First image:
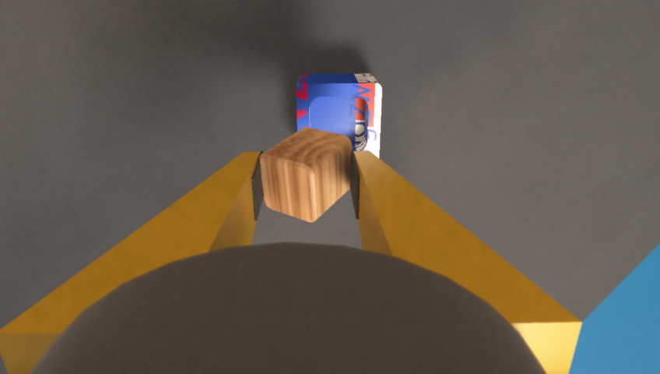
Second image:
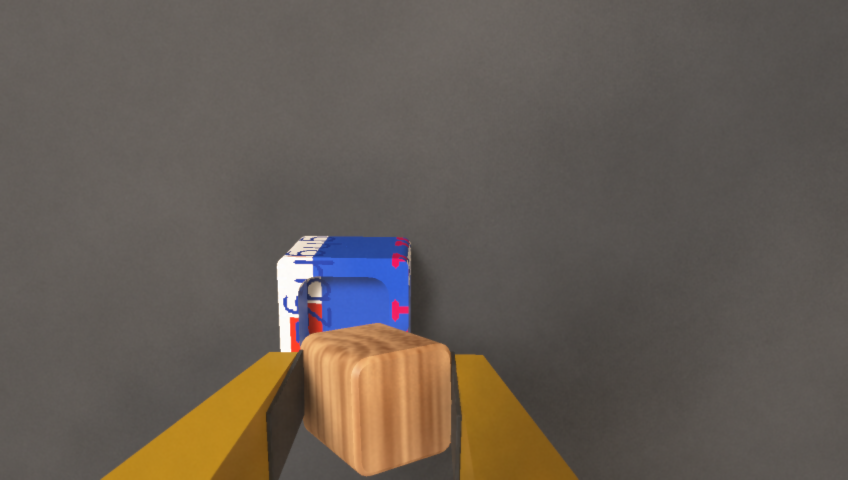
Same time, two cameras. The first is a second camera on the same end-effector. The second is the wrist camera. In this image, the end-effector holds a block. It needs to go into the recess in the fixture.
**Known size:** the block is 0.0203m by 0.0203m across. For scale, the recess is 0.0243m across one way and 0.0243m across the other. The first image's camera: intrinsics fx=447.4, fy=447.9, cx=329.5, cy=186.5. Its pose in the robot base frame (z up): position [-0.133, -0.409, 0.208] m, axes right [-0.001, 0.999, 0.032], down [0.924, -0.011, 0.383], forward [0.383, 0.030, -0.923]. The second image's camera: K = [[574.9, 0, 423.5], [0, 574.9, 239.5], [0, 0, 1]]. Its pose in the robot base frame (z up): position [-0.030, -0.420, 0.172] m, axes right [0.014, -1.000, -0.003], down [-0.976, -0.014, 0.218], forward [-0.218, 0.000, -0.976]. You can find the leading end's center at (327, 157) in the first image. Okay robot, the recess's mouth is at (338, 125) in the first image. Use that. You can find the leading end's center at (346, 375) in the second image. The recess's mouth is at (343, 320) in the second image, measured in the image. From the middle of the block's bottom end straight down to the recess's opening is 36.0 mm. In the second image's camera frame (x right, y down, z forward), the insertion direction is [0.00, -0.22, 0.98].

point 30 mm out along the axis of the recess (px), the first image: (343, 147)
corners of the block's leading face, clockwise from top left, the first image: (303, 127), (350, 137), (351, 186), (307, 174)
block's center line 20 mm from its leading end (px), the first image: (293, 183)
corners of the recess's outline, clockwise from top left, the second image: (297, 276), (389, 277), (389, 362), (300, 361)
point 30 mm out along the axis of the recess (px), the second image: (324, 369)
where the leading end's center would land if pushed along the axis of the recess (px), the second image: (364, 315)
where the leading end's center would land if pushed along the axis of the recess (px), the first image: (325, 129)
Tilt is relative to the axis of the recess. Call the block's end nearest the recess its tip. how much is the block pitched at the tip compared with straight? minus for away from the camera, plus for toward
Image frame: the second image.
-21°
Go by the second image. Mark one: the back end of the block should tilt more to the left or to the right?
left
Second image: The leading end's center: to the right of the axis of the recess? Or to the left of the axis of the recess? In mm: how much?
right, 4.8 mm
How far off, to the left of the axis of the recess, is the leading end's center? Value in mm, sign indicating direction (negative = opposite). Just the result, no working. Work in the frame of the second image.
-4.8
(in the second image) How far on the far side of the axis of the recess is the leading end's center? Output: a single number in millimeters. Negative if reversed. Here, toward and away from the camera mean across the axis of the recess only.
-3.2
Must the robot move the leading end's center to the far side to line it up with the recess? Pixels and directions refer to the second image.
yes
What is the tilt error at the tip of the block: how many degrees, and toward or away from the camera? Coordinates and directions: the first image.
5° toward the camera
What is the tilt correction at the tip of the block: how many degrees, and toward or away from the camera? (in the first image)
5° away from the camera
